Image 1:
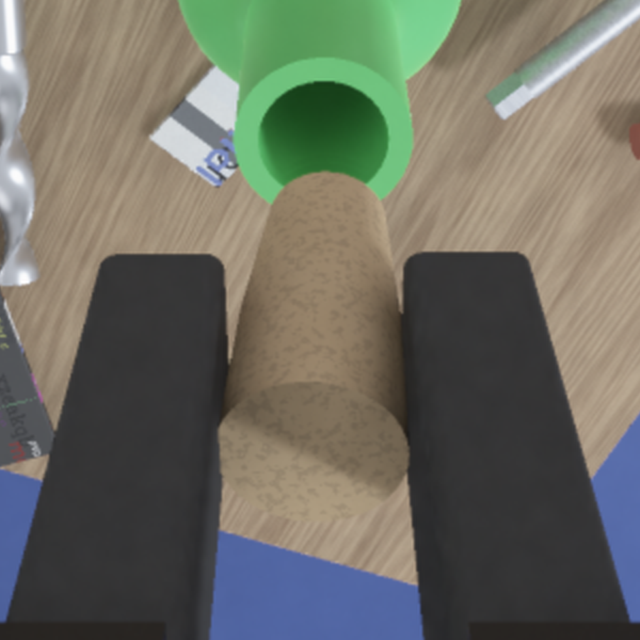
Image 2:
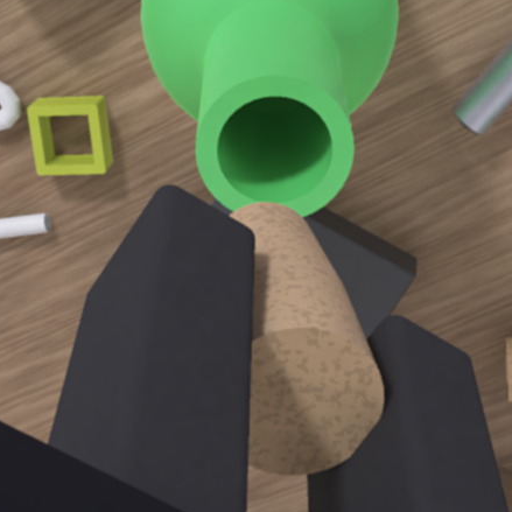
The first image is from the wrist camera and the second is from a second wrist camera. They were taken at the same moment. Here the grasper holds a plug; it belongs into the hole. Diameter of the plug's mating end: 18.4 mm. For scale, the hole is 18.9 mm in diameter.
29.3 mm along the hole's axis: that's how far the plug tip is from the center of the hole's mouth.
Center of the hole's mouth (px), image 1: [323, 141]
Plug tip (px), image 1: [327, 221]
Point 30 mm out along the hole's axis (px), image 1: [325, 248]
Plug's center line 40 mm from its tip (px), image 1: [312, 446]
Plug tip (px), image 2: [263, 249]
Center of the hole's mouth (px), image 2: [274, 150]
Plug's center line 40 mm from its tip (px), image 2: [296, 398]
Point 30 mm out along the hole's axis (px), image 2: [277, 233]
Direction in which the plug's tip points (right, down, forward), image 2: [-0.09, -0.45, 0.89]
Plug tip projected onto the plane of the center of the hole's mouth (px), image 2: [262, 166]
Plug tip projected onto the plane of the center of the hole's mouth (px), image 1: [324, 119]

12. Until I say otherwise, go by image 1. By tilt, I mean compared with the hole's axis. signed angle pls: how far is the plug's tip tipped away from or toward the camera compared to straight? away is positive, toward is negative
-5°

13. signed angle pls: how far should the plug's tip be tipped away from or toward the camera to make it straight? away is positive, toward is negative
+5°

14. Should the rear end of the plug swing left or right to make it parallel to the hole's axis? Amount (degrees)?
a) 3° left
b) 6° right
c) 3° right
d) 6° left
c

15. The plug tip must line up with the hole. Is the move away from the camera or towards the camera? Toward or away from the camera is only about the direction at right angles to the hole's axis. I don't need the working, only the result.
Away

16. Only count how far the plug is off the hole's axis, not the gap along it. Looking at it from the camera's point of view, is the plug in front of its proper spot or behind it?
front
